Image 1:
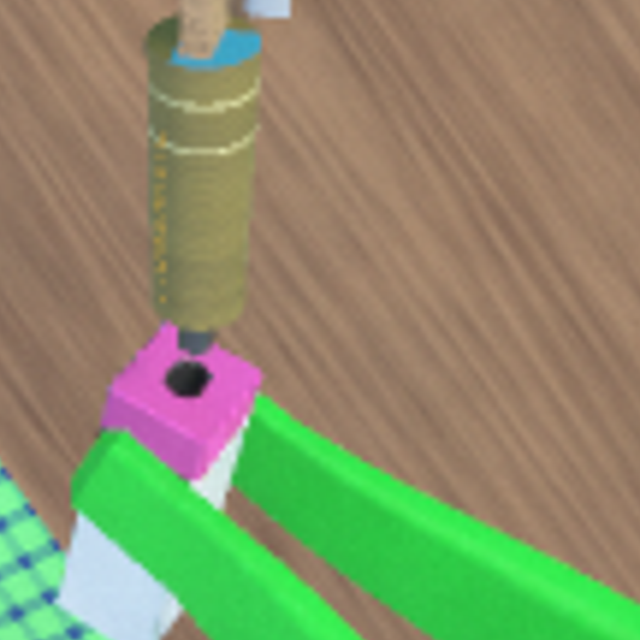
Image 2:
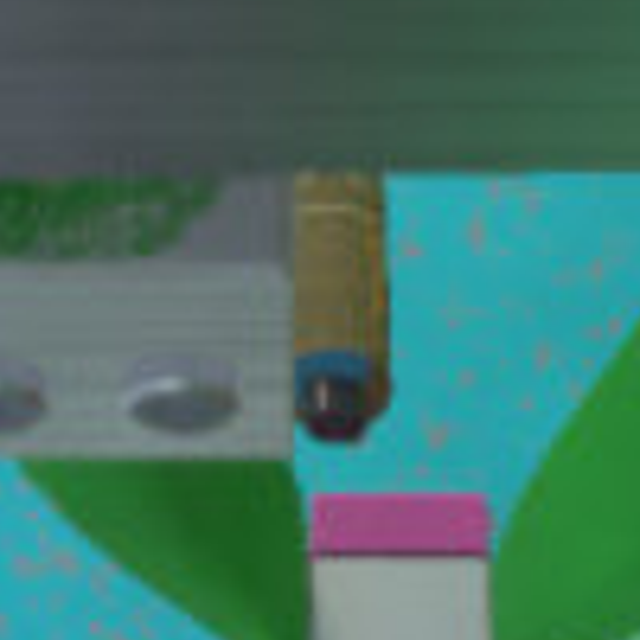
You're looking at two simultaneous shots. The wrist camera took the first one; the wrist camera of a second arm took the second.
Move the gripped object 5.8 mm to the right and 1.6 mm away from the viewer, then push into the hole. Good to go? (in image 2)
No. Tilt the gripped object's back end 11° toward the viewer, pivoting on its tip. Turn it 13° clockwise, as seen from its back end. Then make that move, and guide it straight in.
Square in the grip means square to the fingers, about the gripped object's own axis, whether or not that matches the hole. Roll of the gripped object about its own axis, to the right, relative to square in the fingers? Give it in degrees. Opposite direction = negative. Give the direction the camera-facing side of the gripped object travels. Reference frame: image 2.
-15
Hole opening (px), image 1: (188, 378)
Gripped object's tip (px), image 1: (196, 338)
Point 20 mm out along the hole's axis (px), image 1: (221, 256)
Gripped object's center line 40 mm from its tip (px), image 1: (204, 42)
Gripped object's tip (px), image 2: (335, 429)
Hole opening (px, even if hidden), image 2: (394, 535)
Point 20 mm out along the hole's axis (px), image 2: (392, 374)
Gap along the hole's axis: 11.8 mm
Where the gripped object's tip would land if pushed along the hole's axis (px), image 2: (334, 526)
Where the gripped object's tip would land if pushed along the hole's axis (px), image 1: (176, 410)
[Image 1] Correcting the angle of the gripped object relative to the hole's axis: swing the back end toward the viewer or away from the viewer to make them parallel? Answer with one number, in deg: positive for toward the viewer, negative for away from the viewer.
2
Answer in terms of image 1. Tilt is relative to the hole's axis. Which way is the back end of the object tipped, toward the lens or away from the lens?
Away from the lens
